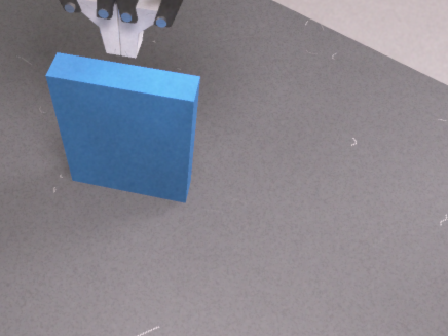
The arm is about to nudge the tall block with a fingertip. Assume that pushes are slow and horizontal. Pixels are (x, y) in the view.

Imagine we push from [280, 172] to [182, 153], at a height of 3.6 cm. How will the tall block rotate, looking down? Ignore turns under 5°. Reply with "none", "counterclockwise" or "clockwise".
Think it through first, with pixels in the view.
In the view, it goes mostly left.
The center of mass is at [127, 135]. Projected to the push's height, it's at [128, 143].
The push's line passes through the center of mass.
Pushing left, through the center of mass, slides it with almost no turn.
Answer: none
